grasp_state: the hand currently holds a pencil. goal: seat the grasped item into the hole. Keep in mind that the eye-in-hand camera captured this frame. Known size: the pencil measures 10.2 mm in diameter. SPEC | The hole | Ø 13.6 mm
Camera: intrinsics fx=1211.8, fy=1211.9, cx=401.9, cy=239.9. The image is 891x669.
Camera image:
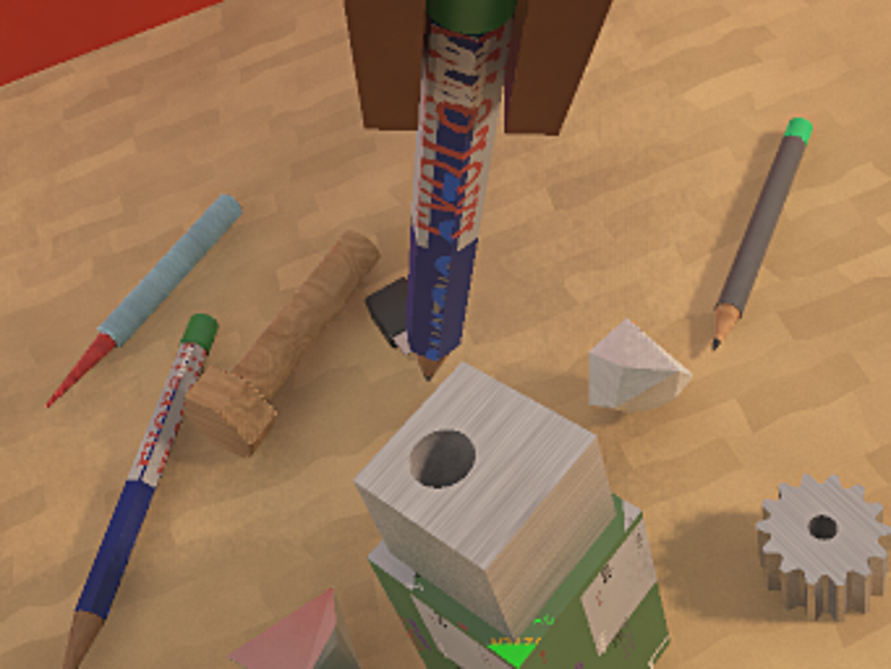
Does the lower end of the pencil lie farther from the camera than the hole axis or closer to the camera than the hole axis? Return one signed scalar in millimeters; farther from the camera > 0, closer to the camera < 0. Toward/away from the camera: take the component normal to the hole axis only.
+5

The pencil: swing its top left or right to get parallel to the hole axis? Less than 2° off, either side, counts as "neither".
left

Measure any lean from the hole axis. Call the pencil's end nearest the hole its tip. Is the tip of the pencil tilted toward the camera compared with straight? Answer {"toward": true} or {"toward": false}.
{"toward": false}

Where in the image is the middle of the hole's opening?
(441, 458)

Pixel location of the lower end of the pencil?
(428, 378)

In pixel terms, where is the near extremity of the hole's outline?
(452, 485)

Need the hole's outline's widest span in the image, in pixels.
69

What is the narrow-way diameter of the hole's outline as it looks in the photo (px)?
56

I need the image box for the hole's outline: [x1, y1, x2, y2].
[408, 429, 475, 488]

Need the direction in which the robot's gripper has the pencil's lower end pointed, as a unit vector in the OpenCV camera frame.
[-0.02, 0.44, 0.90]

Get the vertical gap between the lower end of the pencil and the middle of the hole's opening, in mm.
19

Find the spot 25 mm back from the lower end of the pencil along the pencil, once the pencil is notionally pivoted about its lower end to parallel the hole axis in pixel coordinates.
(394, 293)

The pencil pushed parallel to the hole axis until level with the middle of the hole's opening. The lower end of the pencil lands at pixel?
(450, 434)
